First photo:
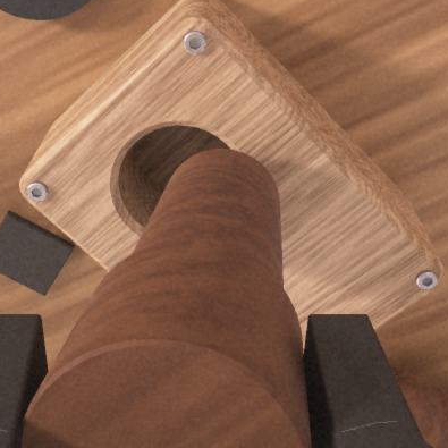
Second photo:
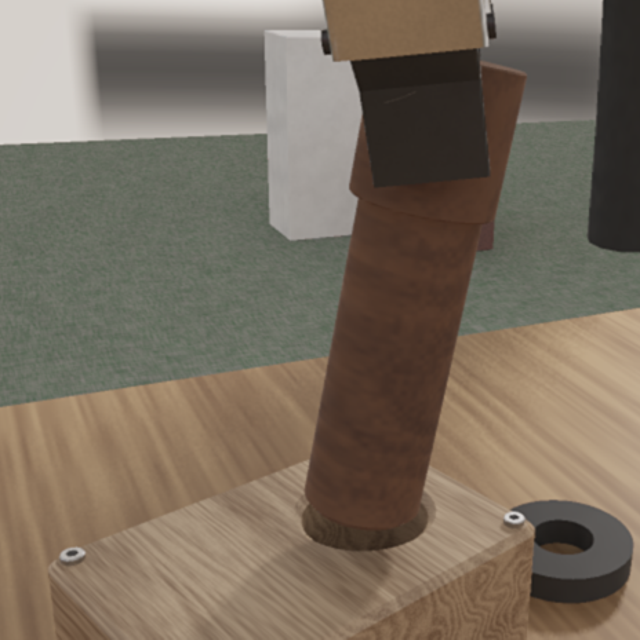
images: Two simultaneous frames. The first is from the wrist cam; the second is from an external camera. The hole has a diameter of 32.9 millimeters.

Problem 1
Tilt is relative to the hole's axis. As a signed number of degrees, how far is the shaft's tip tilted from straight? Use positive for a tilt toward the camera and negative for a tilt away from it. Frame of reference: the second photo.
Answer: +2.9°

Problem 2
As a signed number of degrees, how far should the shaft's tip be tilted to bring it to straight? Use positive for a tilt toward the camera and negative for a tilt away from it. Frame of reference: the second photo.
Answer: -2.9°

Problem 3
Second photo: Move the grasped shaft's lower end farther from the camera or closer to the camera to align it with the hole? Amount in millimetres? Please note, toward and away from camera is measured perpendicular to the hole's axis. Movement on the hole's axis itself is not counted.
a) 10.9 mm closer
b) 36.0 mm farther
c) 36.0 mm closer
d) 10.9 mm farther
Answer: d

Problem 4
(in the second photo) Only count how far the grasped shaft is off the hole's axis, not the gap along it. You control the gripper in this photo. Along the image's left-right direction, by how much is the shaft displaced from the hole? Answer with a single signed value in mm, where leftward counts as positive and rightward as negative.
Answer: +1.0 mm

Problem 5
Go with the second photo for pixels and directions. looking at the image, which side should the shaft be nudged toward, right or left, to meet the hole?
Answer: right

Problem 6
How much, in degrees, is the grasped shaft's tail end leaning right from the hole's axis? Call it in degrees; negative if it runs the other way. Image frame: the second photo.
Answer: 10.0

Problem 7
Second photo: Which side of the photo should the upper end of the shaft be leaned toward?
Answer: The left.
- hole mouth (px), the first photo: (180, 187)
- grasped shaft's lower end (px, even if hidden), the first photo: (222, 203)
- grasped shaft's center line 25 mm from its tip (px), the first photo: (215, 235)
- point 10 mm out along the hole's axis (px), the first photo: (178, 204)
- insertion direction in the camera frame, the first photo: [0.06, -0.41, 0.91]
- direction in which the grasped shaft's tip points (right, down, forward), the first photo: [0.12, -0.24, 0.96]
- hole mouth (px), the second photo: (365, 510)
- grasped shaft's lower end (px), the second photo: (361, 503)
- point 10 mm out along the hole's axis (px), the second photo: (365, 476)
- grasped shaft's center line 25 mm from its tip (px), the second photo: (379, 411)
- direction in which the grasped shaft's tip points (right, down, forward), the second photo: [-0.21, 0.94, 0.27]
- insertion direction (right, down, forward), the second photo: [-0.05, 0.94, 0.34]
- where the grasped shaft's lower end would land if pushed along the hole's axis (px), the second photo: (361, 534)
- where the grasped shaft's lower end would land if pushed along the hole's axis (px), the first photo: (222, 188)

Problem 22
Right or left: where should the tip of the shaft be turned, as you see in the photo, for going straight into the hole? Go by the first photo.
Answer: left

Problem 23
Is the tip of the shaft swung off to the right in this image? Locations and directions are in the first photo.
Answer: Yes.
